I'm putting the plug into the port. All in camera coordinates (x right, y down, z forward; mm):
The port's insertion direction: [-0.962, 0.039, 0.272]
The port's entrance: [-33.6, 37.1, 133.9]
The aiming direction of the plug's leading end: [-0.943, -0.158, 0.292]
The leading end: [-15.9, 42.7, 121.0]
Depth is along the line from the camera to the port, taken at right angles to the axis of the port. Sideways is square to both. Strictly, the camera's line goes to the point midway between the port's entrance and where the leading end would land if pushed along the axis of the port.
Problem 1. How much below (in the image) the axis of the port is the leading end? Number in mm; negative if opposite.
8

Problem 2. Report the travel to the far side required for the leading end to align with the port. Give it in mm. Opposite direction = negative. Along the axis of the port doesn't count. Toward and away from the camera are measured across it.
5

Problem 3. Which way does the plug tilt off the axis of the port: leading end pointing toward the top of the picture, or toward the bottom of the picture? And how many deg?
up, 11°
